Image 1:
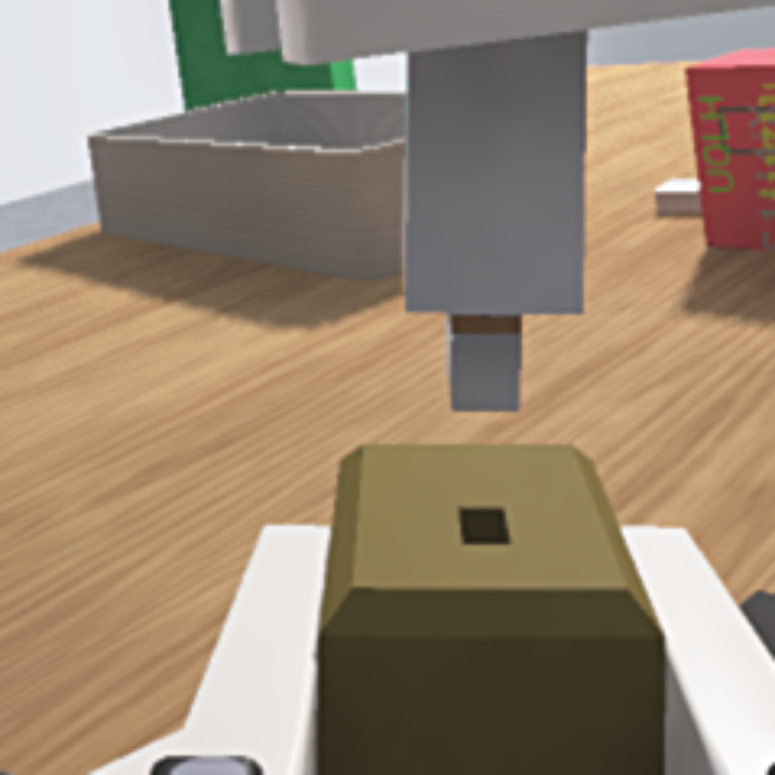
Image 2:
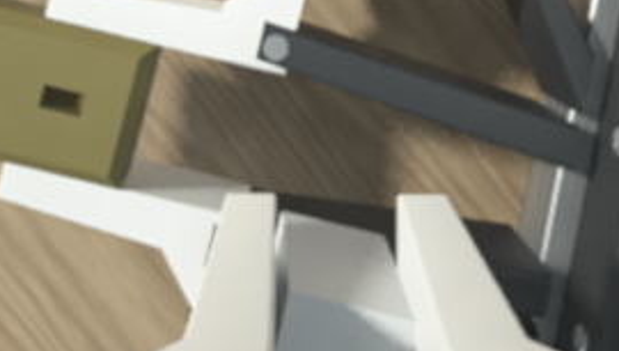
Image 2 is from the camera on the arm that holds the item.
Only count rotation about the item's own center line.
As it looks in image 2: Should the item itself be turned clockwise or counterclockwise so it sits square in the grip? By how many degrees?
counterclockwise, 13.3°
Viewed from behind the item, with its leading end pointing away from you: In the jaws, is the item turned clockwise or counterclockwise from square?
clockwise
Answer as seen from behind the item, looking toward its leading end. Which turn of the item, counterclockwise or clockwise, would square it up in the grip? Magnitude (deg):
counterclockwise, 13.3°
